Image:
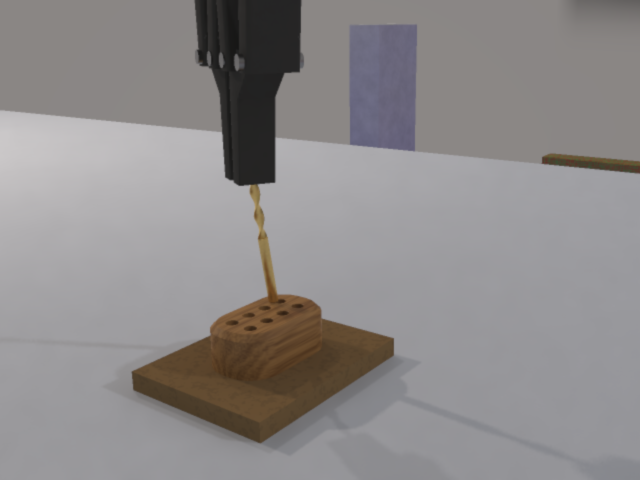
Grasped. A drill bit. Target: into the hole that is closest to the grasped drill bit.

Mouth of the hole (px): (279, 301)
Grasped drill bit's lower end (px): (273, 301)
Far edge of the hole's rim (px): (279, 298)
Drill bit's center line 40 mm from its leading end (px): (254, 192)
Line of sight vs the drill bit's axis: 61 degrees
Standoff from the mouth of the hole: 0 mm
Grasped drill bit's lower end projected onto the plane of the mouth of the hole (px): (273, 302)

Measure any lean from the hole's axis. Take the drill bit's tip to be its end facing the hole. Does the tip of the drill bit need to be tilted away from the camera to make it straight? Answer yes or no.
no

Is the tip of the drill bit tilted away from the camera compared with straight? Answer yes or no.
yes
